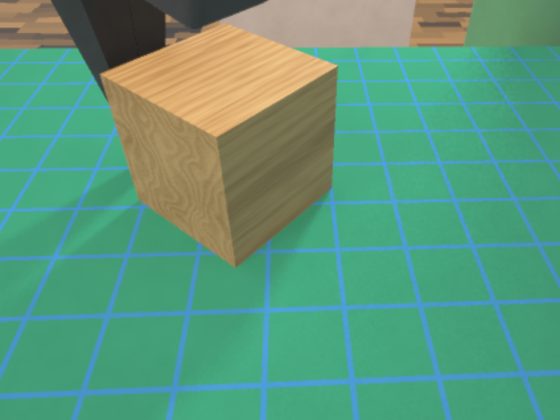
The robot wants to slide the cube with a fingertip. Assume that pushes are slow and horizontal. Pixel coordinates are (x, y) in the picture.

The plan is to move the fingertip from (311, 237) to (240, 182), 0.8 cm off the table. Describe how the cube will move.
It slides along with almost no turn.
